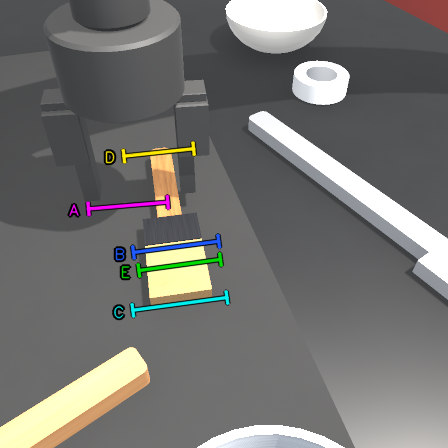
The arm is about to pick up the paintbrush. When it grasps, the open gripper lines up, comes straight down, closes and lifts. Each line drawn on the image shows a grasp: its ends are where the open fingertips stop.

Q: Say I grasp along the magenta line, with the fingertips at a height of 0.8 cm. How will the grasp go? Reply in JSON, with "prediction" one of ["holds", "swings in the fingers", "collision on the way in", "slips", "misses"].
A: {"prediction": "collision on the way in"}
